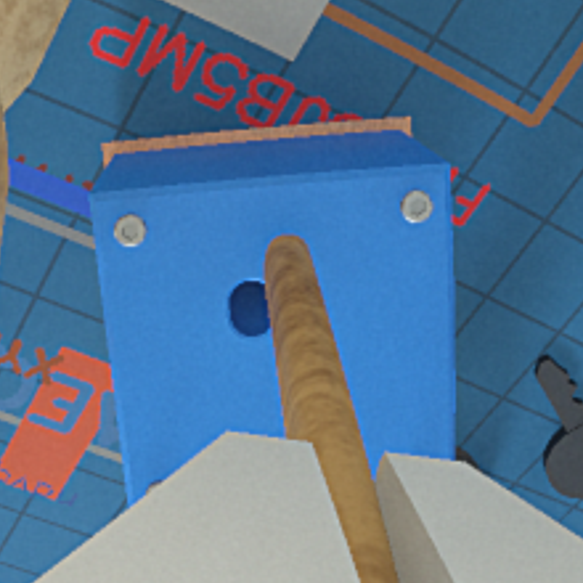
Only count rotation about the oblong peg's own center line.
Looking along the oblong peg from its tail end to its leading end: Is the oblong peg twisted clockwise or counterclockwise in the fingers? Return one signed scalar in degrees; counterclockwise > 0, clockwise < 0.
0
